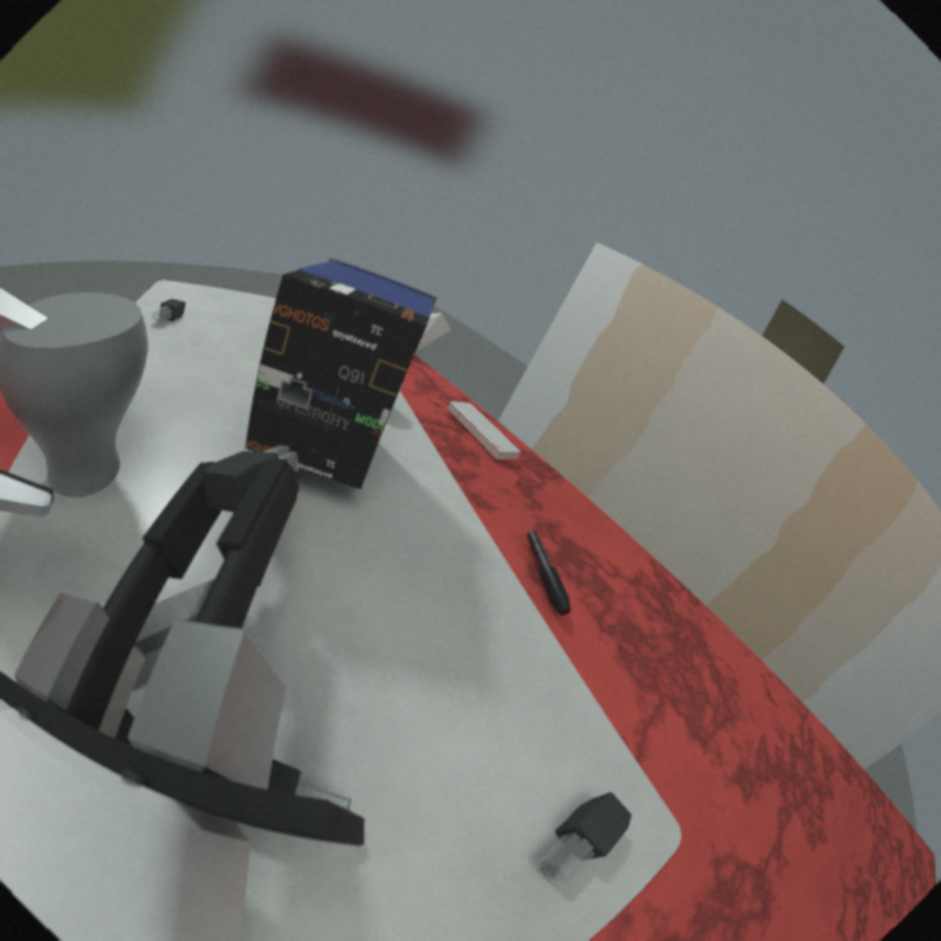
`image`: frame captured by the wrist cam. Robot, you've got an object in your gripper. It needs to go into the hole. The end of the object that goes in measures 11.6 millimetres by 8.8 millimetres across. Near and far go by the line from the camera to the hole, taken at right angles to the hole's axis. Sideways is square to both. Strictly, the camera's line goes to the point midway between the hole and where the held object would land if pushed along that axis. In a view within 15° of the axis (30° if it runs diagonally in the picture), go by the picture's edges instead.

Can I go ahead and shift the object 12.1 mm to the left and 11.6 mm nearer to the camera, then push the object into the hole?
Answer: No. Tilt the object's tail end 20.0° to the right and 4.0° further from the camera, pivoting on its tip. Turn it 24.5° clockwise, as seen from its tail end. Then make that move, and guide it straight in.
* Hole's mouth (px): [294, 394]
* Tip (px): [285, 460]
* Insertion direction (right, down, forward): [-0.07, -0.55, 0.83]
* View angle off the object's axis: 37.9°
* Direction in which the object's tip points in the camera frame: [0.13, -0.28, 0.95]
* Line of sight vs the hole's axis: 30.1°
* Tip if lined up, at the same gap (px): [273, 420]
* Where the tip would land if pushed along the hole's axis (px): [303, 431]
